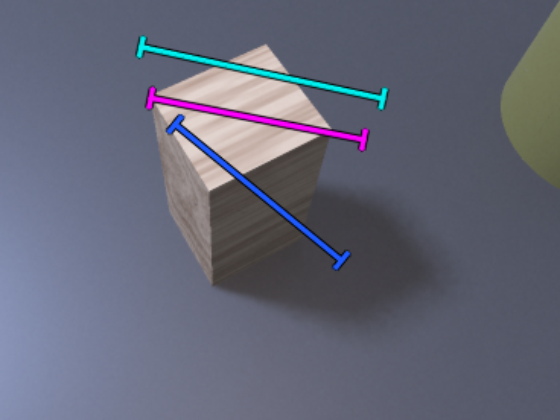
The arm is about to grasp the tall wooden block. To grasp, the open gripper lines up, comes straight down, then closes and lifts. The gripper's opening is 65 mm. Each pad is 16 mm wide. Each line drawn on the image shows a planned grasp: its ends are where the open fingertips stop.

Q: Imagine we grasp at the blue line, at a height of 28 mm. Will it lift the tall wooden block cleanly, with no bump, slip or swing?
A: Yes.
